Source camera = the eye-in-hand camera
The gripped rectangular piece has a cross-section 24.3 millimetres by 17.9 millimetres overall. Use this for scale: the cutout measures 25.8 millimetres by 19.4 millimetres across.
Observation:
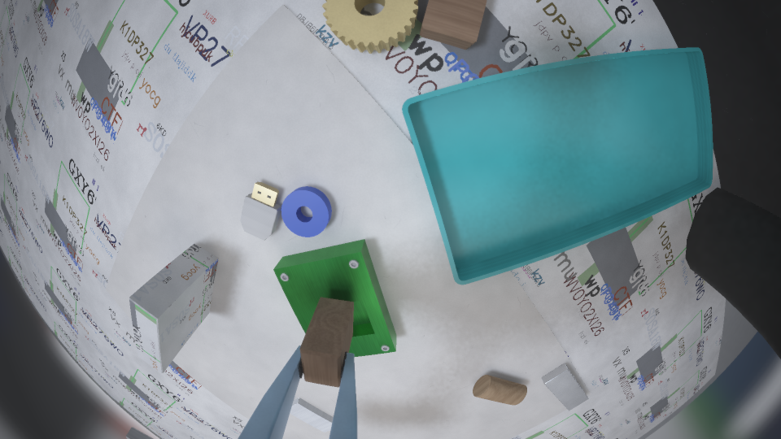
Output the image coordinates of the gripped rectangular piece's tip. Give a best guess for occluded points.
(337, 315)

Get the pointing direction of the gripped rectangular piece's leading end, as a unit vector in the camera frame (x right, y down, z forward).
[0.06, -0.39, 0.92]

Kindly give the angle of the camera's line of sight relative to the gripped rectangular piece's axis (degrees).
43°

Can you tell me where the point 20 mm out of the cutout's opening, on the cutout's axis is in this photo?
(347, 344)

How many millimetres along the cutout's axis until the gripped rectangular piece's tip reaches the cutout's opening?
6.9 mm

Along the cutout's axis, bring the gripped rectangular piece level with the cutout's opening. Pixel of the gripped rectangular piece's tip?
(339, 307)

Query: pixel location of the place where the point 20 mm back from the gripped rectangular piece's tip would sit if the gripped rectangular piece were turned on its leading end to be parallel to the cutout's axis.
(330, 340)

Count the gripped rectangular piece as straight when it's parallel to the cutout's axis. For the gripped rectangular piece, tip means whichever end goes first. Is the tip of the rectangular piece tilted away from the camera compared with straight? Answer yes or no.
no

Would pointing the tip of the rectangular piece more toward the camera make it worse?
Yes

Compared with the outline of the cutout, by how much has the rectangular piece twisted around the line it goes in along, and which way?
Clockwise, 20°.

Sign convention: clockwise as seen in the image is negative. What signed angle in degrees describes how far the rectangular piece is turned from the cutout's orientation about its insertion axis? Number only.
-20

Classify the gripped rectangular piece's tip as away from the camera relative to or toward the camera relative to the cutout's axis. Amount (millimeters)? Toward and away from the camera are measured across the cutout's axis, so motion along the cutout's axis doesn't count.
Toward, 6.9 mm

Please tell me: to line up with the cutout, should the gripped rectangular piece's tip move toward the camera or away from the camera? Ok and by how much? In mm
Away, 6.9 mm
